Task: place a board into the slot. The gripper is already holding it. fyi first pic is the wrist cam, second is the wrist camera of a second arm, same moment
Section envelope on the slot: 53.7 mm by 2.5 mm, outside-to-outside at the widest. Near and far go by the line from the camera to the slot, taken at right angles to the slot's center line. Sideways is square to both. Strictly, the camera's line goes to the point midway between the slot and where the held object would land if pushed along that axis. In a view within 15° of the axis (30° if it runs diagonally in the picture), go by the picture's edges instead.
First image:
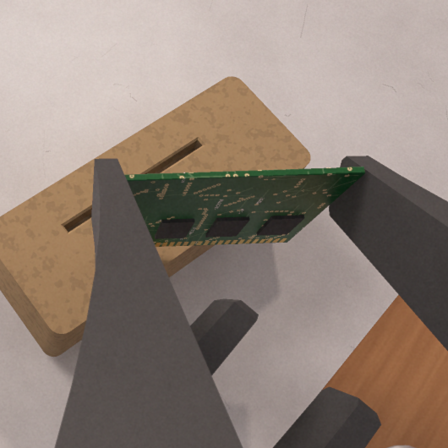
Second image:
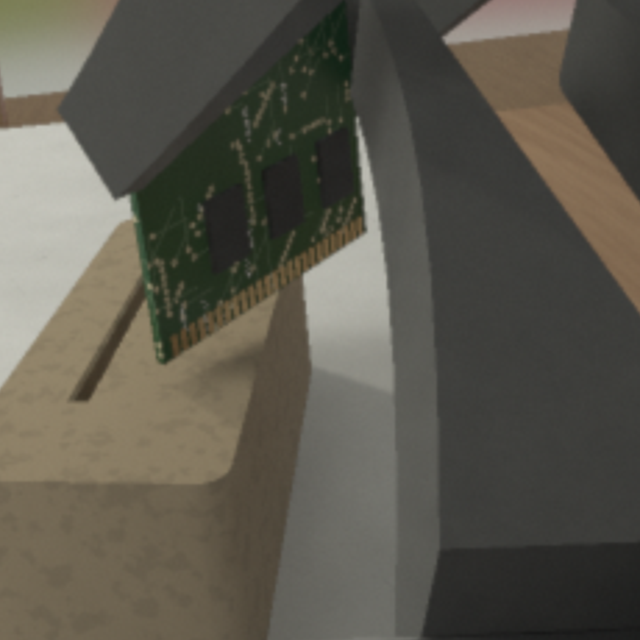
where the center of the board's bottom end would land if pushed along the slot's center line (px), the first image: (191, 248)
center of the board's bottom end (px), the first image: (196, 243)

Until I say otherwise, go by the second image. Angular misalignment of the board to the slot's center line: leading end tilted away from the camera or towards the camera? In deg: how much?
away, 4°

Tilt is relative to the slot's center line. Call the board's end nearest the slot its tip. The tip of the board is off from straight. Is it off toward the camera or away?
away
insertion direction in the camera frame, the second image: [0.12, 0.96, 0.25]

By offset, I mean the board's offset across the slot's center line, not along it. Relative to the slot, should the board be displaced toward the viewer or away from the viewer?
Away from the viewer
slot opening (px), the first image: (135, 183)
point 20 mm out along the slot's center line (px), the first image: (149, 150)
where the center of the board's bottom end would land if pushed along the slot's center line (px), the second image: (274, 318)
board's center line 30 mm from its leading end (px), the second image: (250, 124)
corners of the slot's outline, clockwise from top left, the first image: (63, 225), (198, 138), (203, 144), (68, 231)
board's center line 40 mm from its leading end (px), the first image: (235, 185)
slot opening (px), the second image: (123, 322)
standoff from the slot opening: 4.7 mm
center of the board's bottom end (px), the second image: (271, 292)
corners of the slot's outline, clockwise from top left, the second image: (150, 263), (162, 263), (87, 399), (71, 399)
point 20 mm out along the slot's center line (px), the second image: (108, 213)

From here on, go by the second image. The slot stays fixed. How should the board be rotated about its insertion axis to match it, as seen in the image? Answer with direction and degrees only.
counterclockwise 34 degrees
